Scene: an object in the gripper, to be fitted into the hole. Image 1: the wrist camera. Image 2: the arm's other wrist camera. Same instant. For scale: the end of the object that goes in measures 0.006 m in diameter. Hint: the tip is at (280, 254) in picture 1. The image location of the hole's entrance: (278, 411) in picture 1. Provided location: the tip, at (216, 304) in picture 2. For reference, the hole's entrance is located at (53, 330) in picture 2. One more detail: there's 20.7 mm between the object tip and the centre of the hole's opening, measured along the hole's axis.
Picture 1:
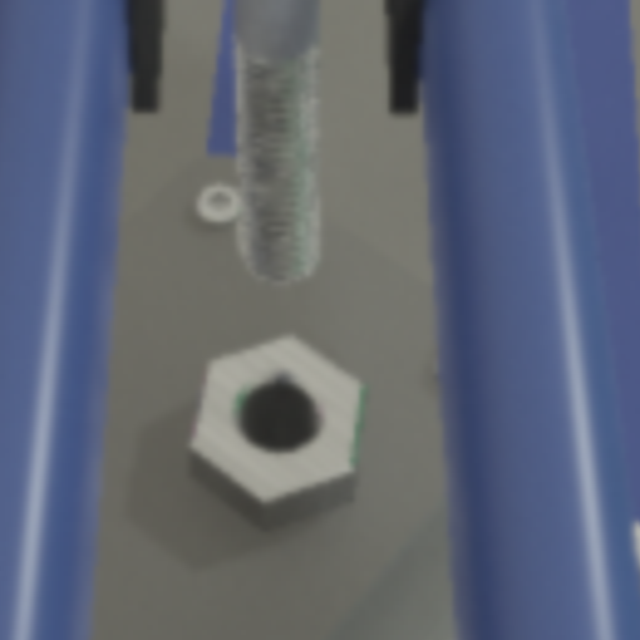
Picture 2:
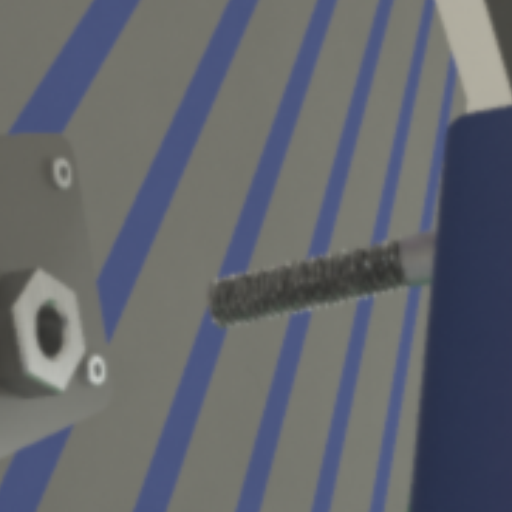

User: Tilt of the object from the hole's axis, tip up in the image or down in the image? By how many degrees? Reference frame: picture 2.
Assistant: 4 degrees down
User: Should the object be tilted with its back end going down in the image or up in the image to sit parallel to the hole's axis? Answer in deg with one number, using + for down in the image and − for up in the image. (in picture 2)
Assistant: 4
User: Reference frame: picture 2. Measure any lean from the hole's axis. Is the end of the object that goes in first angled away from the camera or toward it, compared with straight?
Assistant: toward
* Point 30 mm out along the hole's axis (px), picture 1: (280, 177)
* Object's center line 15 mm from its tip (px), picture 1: (278, 111)
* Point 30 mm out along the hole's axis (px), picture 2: (292, 293)
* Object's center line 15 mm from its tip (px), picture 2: (341, 276)
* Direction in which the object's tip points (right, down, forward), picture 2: [-0.96, 0.22, 0.14]
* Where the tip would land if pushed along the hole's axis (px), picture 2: (53, 329)
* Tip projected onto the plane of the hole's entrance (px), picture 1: (279, 410)
